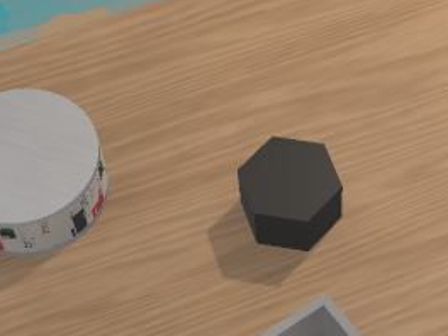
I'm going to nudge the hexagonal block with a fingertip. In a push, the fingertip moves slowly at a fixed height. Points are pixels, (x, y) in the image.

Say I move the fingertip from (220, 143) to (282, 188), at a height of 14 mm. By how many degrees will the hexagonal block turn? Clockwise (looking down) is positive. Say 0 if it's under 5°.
0
